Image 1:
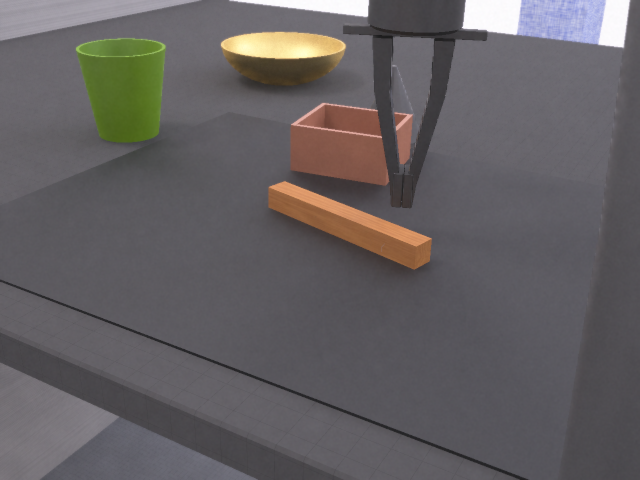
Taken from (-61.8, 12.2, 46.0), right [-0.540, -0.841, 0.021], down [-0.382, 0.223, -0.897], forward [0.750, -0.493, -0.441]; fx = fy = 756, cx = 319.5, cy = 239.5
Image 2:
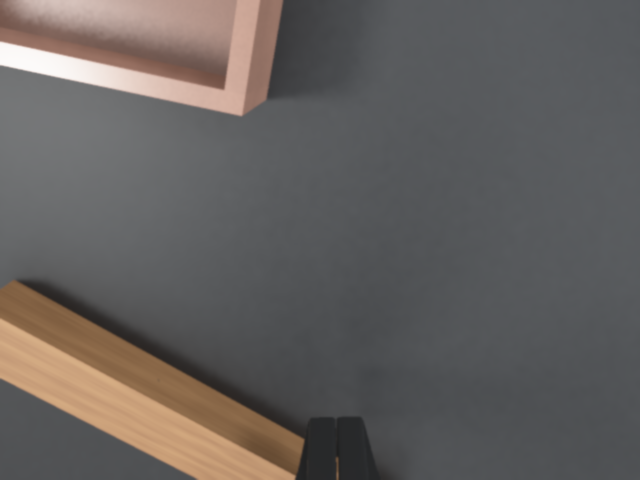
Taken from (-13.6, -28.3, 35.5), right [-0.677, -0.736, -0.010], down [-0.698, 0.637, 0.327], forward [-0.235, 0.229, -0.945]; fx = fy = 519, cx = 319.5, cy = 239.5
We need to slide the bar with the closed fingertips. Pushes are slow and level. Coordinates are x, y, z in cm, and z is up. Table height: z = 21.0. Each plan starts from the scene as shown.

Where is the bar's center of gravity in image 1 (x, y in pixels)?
(344, 221)

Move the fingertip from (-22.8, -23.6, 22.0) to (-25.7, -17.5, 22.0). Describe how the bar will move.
It slides, and turns clockwise by about 25° (seen from above).

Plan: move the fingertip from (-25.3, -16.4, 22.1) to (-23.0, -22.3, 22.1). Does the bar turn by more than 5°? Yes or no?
Yes

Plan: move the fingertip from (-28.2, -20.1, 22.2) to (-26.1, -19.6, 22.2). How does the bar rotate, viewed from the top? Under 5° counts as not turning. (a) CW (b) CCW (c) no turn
c

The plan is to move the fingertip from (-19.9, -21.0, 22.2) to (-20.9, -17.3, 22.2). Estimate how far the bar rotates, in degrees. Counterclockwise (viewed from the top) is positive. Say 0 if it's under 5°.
-23

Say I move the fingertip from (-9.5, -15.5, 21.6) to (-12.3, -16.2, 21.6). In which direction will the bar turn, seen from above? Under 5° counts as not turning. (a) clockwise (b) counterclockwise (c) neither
c

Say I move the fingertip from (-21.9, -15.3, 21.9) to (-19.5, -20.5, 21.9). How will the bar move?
It slides, and turns counterclockwise by about 35° (seen from above).
